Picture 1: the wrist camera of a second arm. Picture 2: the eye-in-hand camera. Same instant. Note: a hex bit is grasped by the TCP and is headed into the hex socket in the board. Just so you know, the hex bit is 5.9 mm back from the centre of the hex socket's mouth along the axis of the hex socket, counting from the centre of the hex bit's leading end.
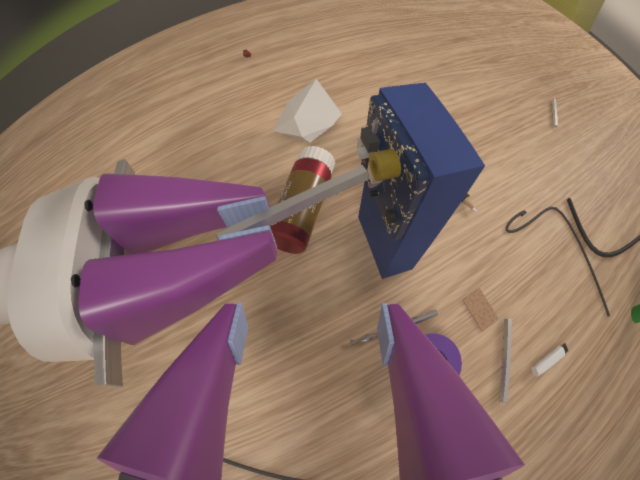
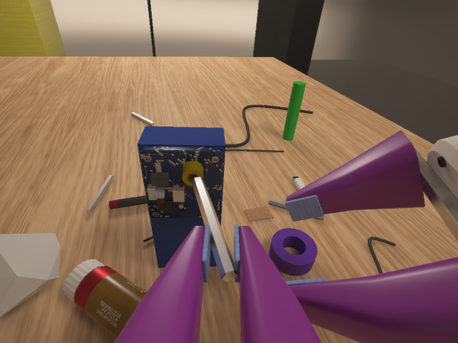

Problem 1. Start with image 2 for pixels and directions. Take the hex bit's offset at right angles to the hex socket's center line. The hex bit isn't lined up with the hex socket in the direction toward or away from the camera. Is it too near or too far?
Too near
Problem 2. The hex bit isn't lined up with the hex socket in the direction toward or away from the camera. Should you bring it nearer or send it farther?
Farther
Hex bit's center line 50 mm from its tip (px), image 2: (219, 246)
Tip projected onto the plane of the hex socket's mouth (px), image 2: (197, 175)
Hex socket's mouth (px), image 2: (192, 178)
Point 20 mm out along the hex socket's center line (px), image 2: (191, 199)
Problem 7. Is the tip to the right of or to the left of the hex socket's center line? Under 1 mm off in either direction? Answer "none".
Right
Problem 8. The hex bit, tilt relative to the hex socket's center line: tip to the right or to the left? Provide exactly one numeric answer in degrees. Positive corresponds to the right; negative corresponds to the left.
-12.6
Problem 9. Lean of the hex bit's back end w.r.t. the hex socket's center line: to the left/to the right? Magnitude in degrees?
Right, 12.6 degrees
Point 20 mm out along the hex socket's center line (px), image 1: (330, 177)
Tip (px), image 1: (365, 172)
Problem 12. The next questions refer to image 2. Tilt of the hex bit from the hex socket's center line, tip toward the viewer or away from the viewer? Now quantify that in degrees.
Away, 2.1 degrees
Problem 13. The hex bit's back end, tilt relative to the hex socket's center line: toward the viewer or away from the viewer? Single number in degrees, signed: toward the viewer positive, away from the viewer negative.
+2.1
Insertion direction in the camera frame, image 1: [0.96, -0.26, 0.10]
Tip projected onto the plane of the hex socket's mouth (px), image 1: (377, 169)
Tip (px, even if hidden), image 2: (197, 181)
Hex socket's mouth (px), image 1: (374, 167)
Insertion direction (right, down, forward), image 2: [-0.07, -0.58, 0.81]
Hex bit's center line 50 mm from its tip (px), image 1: (255, 223)
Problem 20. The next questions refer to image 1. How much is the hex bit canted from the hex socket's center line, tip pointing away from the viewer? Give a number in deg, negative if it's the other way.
+8.3
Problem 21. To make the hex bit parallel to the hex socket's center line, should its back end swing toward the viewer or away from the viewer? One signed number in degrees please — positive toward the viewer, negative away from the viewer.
-8.3
